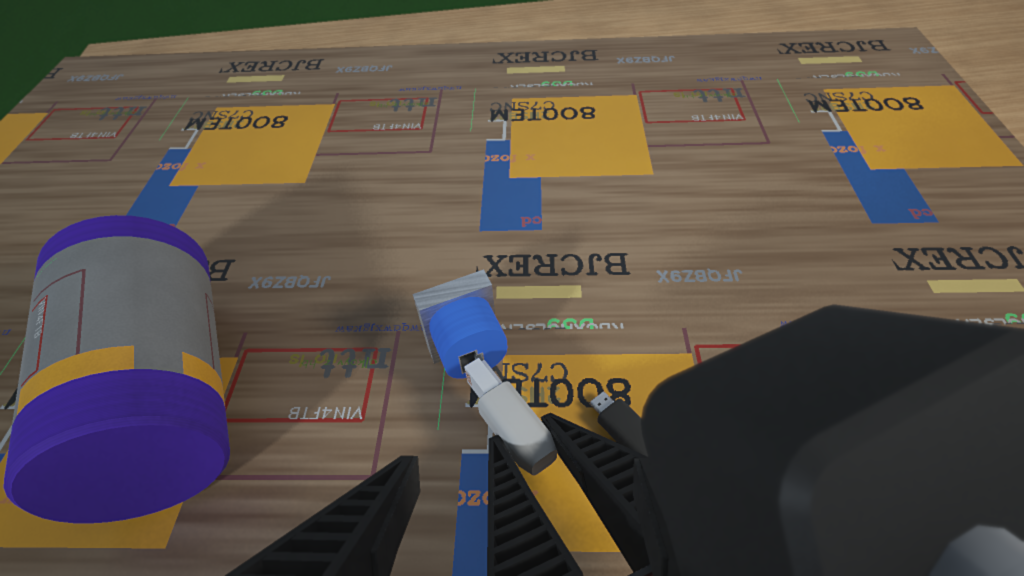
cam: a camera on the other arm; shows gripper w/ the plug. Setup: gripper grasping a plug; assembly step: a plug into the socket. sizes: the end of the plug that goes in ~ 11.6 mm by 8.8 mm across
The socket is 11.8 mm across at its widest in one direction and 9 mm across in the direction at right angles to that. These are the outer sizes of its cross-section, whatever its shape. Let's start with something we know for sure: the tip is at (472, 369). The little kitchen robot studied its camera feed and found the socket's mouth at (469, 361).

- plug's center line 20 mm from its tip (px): (501, 406)
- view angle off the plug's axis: 60.7°
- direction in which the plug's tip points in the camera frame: [-0.57, -0.61, 0.54]
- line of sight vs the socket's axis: 57.8°
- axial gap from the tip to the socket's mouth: 4 mm
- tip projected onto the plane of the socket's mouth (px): (469, 362)
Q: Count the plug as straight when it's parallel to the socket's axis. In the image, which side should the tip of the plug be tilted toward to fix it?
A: Right
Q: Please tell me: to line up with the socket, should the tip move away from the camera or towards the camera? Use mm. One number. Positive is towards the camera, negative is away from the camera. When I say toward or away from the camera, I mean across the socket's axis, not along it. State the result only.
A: 0
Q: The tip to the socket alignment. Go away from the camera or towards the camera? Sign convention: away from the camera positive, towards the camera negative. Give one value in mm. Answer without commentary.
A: 0
